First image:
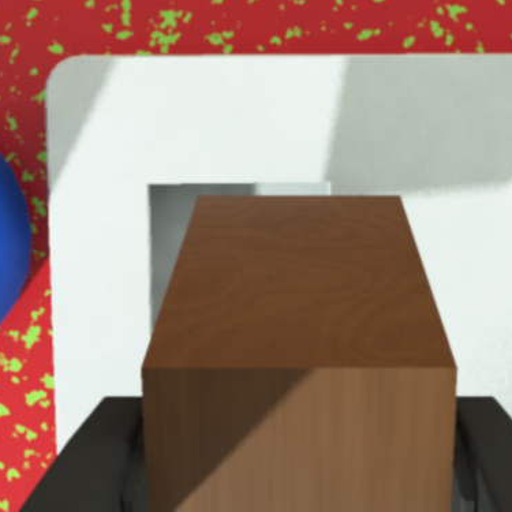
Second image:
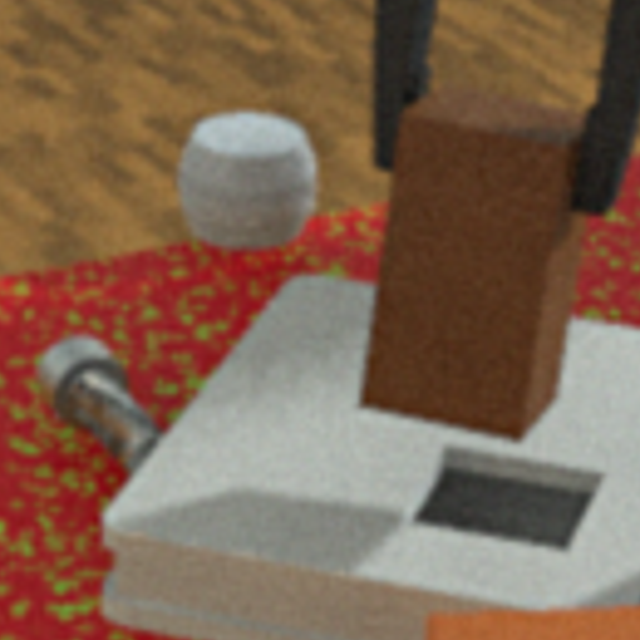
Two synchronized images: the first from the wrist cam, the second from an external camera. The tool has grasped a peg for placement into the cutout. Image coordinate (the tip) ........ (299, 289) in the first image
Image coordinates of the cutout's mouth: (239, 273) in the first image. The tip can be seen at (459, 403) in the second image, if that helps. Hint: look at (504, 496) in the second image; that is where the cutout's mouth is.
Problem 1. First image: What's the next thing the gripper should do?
Tilt the peg's back end 2.7° to the right and 10.5° toward the top of the picture, pivoting on its tip. Shift the peg 9 mm to the left and 1 mm toward the bottom of the picture. Then guide it straight in.
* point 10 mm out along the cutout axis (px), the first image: (238, 286)
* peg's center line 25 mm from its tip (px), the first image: (299, 370)
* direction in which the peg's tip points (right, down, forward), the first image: [0.00, -0.29, 0.96]
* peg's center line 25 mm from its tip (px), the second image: (481, 265)
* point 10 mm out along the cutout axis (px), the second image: (508, 445)
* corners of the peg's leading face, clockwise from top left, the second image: (357, 407), (401, 365), (557, 399), (520, 443)
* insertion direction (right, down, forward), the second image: [-0.06, 0.91, 0.40]
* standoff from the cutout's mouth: 17 mm
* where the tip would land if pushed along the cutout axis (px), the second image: (453, 490)
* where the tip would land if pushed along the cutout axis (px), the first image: (294, 266)
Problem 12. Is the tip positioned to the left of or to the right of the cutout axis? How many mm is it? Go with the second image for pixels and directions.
left, 9 mm
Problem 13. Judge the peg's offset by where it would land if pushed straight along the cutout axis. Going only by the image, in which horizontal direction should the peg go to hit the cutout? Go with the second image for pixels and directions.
Rightward
